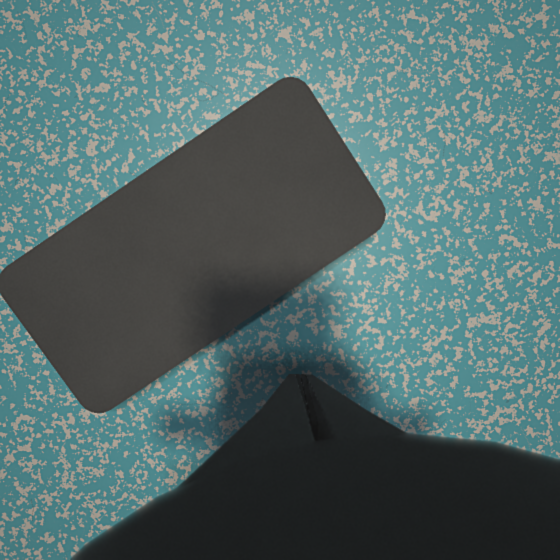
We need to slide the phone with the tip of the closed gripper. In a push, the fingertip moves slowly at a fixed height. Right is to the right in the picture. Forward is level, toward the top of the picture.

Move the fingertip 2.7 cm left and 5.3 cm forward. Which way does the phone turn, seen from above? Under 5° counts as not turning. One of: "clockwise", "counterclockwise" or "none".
counterclockwise

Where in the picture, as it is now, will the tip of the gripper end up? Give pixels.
(232, 258)

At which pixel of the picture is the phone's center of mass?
(195, 250)

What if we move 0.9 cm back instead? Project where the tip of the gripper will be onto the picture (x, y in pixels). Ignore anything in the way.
(299, 413)

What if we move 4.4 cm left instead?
(190, 392)
